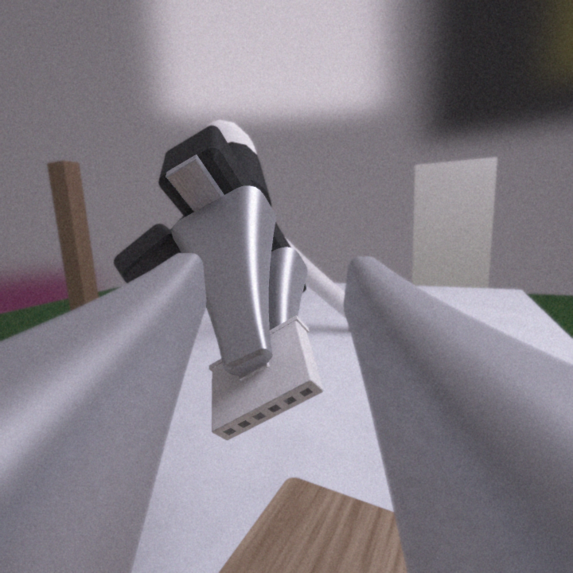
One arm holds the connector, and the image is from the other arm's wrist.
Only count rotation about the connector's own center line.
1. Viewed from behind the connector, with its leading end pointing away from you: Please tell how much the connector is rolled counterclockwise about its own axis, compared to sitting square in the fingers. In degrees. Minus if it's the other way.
-6
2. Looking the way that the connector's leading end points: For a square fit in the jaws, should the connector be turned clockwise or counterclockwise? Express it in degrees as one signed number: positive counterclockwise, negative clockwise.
6
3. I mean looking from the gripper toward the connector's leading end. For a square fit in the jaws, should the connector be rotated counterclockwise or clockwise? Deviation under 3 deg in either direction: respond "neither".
counterclockwise
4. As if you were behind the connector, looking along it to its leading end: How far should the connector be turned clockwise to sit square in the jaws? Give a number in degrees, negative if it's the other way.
-6
